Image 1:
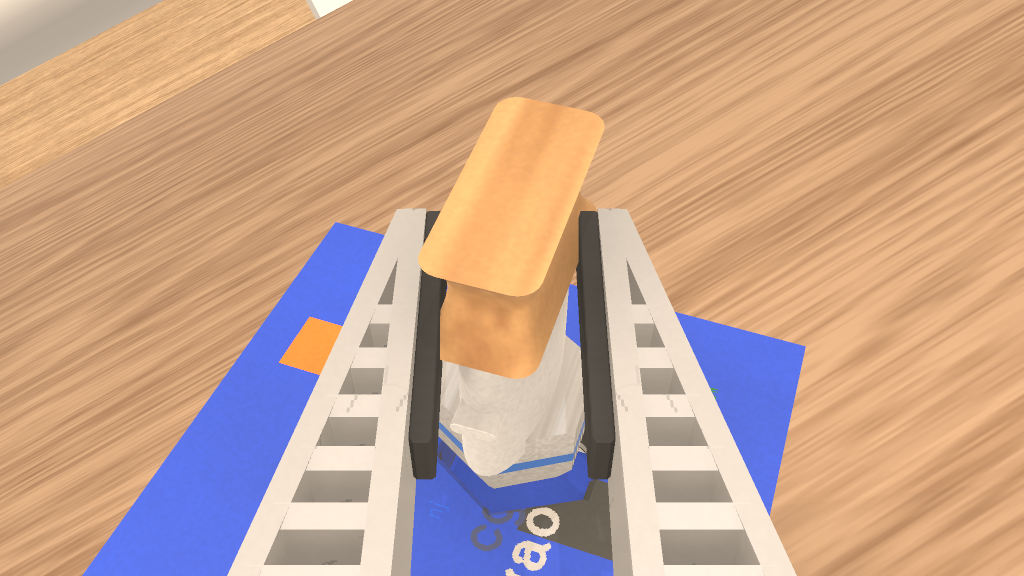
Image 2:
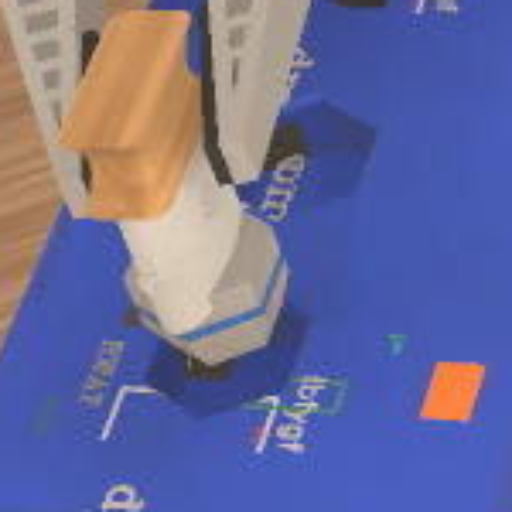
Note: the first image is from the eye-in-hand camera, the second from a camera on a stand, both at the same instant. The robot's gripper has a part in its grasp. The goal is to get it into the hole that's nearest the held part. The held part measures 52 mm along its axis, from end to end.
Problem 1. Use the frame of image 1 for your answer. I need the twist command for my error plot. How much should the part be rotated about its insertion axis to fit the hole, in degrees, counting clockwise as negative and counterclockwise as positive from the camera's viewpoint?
-2°
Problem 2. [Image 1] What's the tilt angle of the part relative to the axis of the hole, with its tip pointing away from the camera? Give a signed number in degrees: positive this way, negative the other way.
+3
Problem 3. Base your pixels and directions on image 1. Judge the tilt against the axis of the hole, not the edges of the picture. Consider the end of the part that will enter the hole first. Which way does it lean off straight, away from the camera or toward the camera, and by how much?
Away from the camera, 3°
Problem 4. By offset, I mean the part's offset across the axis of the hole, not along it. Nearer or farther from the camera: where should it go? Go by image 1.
farther
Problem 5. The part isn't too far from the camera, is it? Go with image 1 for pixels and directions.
No, it isn't.
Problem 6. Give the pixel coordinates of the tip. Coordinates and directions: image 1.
[514, 436]
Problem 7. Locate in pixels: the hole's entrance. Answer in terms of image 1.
[522, 437]
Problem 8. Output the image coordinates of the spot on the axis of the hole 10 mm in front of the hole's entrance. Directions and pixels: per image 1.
[524, 397]
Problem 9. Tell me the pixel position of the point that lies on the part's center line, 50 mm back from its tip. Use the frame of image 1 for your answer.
[516, 199]
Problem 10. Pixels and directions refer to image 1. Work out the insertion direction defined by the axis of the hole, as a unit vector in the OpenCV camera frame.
[-0.01, 0.69, 0.72]
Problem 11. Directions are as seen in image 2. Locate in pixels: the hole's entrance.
[224, 348]
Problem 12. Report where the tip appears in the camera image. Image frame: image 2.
[226, 322]
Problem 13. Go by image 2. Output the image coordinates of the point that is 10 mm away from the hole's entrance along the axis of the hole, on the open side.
[204, 305]
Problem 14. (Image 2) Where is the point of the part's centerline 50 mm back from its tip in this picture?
[127, 87]
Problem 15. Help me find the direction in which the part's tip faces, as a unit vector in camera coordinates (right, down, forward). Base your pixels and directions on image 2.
[0.39, 0.79, 0.48]
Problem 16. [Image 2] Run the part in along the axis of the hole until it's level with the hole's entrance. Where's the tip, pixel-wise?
[232, 336]
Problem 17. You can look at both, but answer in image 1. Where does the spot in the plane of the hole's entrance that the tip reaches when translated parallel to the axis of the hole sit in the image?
[513, 448]
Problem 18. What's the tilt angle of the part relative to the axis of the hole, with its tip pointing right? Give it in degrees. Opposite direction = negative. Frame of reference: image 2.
-1
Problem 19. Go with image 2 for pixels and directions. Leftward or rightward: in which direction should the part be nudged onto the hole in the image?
Leftward
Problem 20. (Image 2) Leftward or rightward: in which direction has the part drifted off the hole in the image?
Rightward
